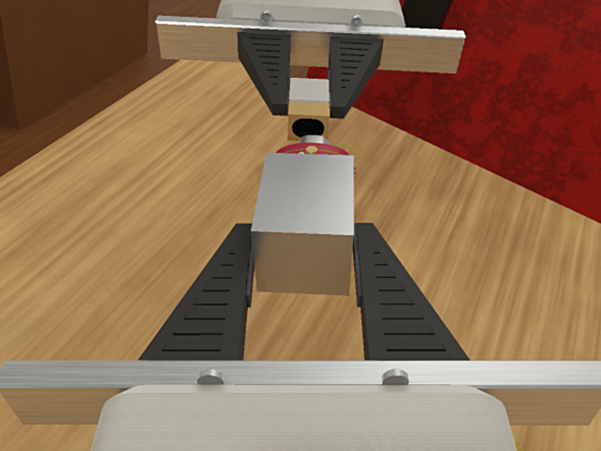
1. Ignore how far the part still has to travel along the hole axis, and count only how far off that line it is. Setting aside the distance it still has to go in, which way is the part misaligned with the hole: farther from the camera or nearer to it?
Farther

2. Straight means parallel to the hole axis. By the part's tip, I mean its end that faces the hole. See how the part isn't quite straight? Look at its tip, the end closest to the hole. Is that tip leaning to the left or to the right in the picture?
Right

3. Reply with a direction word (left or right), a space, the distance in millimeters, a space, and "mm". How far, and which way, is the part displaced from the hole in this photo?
right 1.8 mm

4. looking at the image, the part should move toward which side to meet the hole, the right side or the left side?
the left side

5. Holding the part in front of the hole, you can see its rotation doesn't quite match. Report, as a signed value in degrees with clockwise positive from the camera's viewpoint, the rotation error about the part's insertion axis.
-3 degrees
